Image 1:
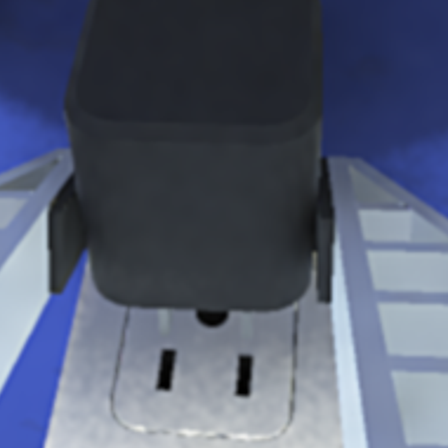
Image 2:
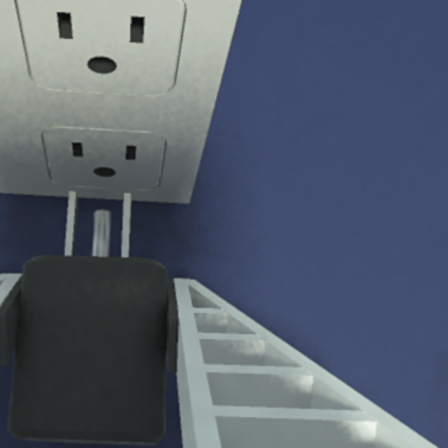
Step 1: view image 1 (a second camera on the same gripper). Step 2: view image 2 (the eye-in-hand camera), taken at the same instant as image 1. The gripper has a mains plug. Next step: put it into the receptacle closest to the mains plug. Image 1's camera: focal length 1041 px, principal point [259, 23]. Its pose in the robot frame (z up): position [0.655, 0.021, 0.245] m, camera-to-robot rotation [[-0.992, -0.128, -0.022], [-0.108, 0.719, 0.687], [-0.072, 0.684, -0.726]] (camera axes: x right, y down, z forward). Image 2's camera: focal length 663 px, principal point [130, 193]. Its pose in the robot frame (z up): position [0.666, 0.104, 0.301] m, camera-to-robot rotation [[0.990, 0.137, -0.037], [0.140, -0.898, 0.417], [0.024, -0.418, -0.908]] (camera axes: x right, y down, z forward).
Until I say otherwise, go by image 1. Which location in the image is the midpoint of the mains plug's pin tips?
[209, 293]
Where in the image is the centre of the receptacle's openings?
[208, 343]
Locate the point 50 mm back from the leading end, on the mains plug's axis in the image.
[200, 65]
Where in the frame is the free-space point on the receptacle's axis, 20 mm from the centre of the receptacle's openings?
[206, 276]
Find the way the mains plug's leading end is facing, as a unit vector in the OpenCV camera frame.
[-0.01, 0.76, 0.65]
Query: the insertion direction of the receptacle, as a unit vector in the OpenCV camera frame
[-0.02, 0.73, 0.69]
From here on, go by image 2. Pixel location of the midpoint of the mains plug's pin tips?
[101, 203]
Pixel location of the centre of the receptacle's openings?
[104, 161]
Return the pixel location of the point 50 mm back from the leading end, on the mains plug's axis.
[90, 421]
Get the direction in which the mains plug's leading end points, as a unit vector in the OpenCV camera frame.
[0.04, -0.93, 0.37]
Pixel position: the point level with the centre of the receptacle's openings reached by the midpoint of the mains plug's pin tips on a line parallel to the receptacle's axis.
[104, 167]
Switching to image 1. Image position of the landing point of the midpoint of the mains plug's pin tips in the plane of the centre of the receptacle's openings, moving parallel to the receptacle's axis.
[210, 325]
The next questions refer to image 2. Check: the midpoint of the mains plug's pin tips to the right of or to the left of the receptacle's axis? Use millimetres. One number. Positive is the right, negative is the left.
+0.2
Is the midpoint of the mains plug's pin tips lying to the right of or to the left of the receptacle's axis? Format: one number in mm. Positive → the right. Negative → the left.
+0.2
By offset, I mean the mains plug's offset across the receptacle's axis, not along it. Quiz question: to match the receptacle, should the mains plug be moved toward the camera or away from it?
Toward it
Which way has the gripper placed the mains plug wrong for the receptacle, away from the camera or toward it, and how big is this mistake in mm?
Away from the camera, 3.4 mm.
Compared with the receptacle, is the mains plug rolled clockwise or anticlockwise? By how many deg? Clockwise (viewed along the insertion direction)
anticlockwise, 2.0 degrees
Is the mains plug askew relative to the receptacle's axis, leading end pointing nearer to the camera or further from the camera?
nearer
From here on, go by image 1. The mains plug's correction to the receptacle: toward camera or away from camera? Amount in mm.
Toward camera, 3.3 mm.
